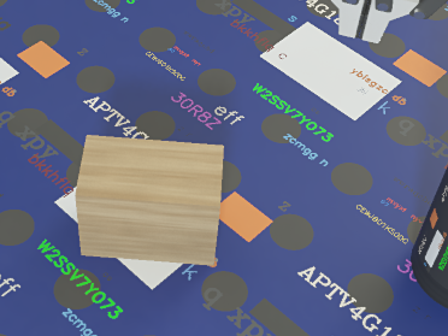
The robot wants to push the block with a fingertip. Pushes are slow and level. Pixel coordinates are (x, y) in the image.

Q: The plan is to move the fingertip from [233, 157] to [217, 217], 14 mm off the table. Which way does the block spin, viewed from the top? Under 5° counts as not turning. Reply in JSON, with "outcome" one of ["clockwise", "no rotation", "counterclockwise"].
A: {"outcome": "clockwise"}
